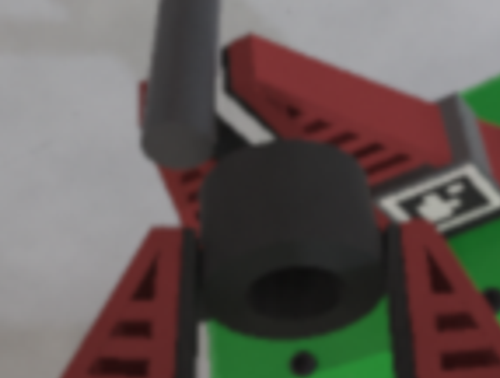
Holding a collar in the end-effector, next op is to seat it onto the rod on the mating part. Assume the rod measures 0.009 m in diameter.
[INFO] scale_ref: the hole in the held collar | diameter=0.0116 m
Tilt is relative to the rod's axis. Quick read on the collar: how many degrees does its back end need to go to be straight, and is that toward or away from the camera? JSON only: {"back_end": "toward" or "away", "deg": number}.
{"back_end": "away", "deg": 3}
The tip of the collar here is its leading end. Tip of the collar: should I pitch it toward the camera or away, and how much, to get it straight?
Toward, 3°
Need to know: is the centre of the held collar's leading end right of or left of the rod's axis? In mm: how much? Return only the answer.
13.3 mm right
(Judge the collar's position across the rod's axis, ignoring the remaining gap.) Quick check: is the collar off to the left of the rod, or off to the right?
It's off to the right.
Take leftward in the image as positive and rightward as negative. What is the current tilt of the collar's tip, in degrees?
4°
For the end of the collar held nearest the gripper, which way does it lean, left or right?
right
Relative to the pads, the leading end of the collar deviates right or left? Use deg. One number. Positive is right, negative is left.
-4
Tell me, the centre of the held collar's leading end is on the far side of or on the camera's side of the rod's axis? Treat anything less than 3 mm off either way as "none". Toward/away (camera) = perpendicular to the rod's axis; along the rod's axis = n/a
far side
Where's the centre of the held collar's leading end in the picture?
(283, 193)
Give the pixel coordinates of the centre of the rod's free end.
(176, 146)
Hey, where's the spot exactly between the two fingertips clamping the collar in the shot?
(291, 241)
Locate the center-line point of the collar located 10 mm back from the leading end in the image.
(291, 256)
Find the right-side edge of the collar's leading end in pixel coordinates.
(367, 190)
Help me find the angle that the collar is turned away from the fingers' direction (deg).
8
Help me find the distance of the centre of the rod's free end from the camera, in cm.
11.8 cm
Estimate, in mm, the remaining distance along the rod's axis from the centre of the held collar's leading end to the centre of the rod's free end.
2.0 mm
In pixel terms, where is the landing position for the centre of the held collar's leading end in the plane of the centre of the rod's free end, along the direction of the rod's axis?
(283, 181)
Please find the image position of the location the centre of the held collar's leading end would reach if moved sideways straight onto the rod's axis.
(175, 159)
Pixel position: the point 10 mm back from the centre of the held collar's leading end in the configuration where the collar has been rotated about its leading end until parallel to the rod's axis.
(284, 259)
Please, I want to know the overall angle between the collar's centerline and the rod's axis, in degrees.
5
